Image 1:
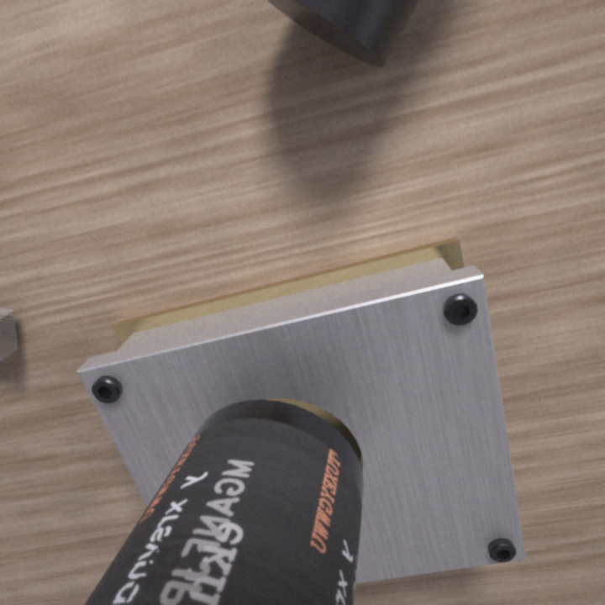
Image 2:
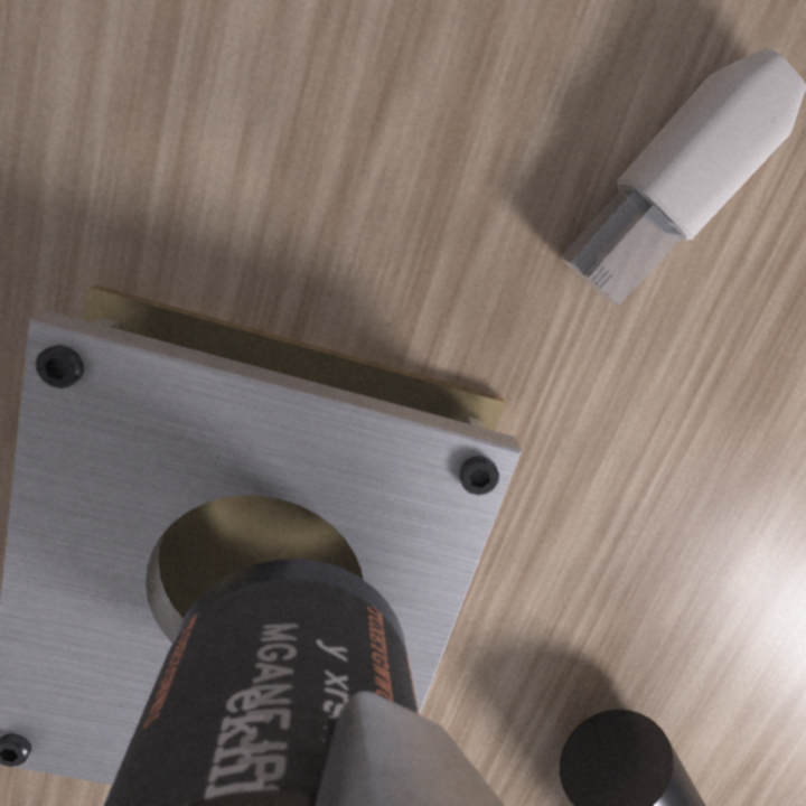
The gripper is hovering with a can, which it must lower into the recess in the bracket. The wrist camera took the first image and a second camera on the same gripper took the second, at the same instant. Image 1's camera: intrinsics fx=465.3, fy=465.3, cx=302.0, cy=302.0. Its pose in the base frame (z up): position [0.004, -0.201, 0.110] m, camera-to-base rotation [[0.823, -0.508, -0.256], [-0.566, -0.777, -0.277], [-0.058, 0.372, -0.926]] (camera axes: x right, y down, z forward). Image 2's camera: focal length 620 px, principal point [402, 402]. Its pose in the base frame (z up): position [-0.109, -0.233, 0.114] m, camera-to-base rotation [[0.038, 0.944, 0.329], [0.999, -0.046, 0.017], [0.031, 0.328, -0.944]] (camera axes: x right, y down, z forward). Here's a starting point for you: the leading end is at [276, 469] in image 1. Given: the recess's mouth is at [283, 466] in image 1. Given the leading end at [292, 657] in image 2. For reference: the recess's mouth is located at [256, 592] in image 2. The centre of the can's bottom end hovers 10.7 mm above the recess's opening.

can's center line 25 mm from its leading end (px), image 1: [237, 582]
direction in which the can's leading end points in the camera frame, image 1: [0.19, -0.36, 0.91]
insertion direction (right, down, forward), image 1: [0.06, -0.37, 0.93]
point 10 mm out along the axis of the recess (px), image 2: [243, 632]
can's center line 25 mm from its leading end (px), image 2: [278, 791]
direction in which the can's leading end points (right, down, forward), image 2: [-0.11, -0.22, 0.97]
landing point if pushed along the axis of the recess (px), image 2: [300, 613]
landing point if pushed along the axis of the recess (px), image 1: [281, 435]
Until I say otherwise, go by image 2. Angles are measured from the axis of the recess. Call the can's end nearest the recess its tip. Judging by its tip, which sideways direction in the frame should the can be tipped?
Right
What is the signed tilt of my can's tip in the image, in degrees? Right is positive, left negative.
-3°
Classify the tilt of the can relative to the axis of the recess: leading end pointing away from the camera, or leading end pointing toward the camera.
away
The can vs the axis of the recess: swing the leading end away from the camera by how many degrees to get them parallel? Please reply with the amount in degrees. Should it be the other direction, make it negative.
-7
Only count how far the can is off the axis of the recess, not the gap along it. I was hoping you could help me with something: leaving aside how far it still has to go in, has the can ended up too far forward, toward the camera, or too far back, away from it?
back
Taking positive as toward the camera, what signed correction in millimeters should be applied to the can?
+2.3 mm
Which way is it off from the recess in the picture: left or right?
Right
